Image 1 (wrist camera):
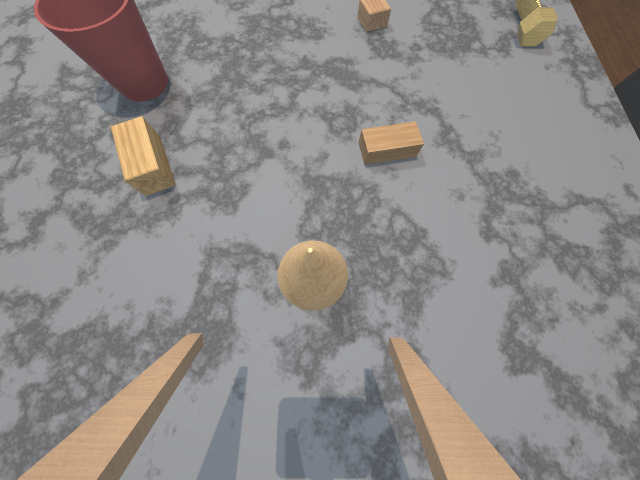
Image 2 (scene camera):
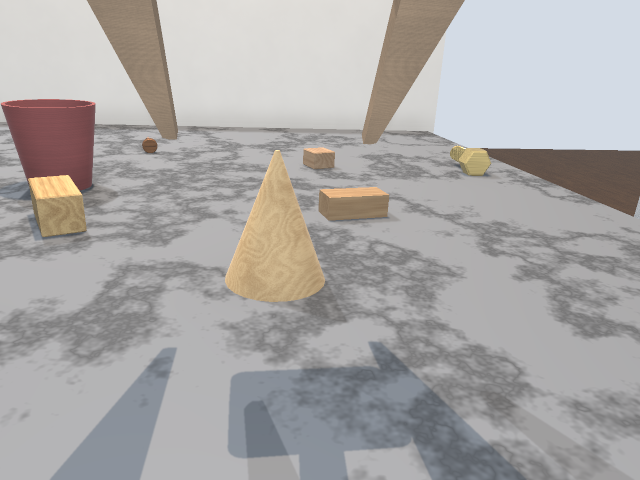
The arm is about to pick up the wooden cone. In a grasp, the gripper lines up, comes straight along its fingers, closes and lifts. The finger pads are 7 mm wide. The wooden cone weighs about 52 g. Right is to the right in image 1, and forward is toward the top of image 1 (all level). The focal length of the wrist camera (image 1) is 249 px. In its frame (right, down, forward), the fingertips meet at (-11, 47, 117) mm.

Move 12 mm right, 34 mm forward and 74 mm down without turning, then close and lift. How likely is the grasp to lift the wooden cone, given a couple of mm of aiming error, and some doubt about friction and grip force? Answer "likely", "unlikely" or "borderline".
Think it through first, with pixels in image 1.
Open fingertips: (264, 285) and (374, 288)
Their height above the table: 22 mm
Way in: clear.
The fingers overlap it by 13 mm from their tips.
They meet a corner or a slope.
That's too steep for friction to hold.
Answer: unlikely
